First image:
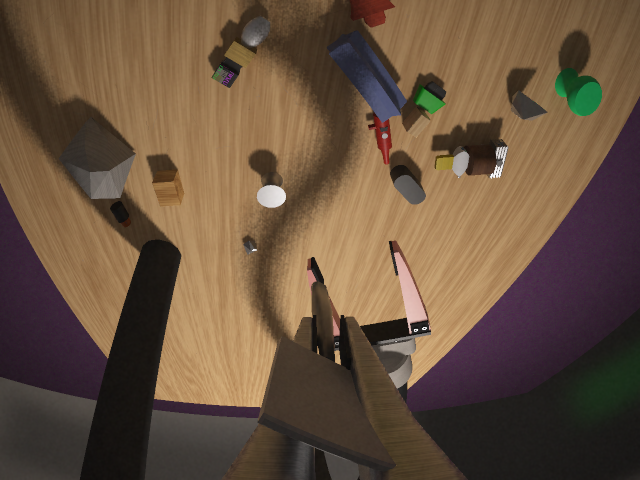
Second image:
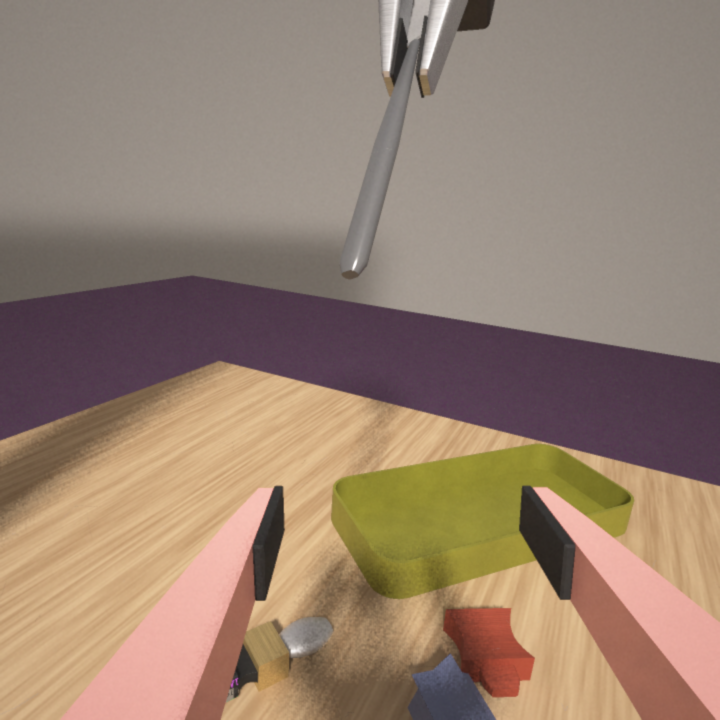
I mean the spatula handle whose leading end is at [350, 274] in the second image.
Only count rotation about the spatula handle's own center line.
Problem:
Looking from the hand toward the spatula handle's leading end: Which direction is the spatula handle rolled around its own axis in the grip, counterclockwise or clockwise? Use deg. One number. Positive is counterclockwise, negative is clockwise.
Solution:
-29
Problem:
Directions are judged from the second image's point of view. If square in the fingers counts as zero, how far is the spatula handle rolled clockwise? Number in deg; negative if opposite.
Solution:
-29
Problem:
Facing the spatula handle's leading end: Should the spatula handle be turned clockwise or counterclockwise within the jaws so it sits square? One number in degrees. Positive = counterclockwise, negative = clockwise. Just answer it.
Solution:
-29
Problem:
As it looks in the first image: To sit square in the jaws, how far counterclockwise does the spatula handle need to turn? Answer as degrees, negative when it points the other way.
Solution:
29
